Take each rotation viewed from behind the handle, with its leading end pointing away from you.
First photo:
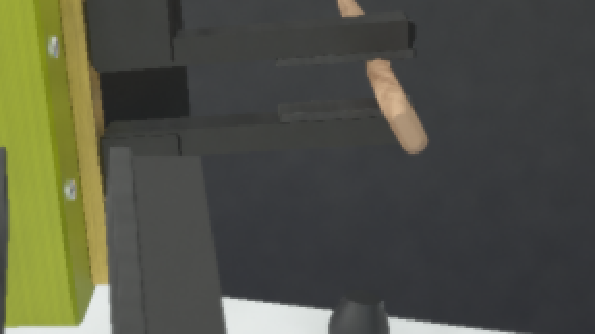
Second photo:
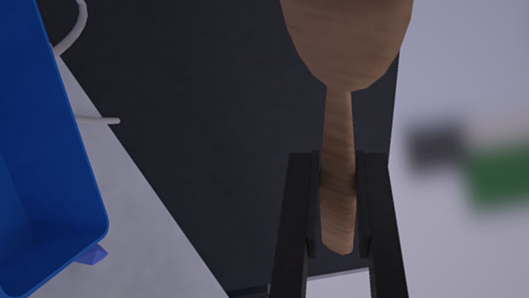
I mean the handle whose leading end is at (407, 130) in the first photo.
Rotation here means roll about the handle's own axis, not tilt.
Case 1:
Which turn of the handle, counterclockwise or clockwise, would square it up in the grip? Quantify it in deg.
27° counterclockwise
